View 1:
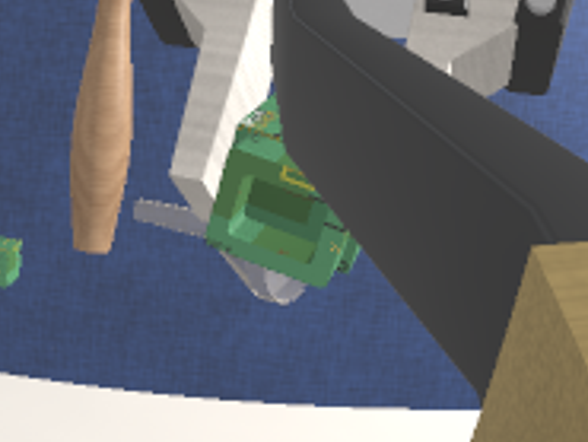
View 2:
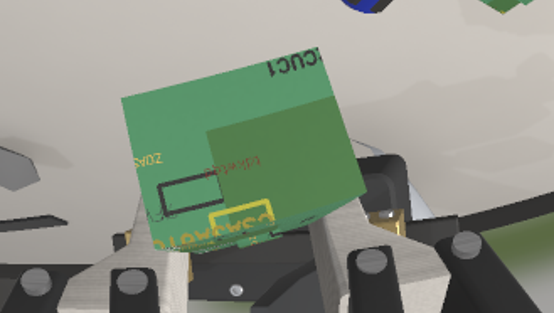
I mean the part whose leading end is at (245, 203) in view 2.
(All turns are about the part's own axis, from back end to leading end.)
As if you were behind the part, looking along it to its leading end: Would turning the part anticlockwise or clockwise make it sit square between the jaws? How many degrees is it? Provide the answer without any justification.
Clockwise, 10°

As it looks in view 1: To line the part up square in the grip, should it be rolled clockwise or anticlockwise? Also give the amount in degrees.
Anticlockwise, 10°
